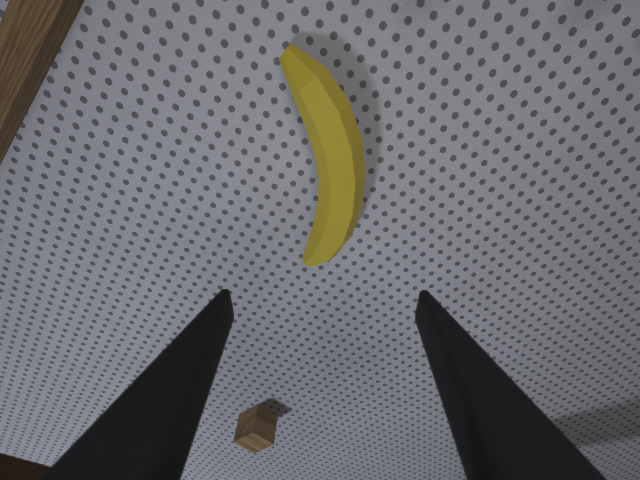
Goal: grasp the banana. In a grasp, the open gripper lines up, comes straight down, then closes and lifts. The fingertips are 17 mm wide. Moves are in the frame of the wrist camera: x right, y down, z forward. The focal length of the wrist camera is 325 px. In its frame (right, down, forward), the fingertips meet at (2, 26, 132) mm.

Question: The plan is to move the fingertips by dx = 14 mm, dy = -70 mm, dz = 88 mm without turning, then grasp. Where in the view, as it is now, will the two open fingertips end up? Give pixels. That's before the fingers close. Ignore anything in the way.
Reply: (287, 174) and (398, 175)

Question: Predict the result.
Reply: It's held firmly, and lifts cleanly.
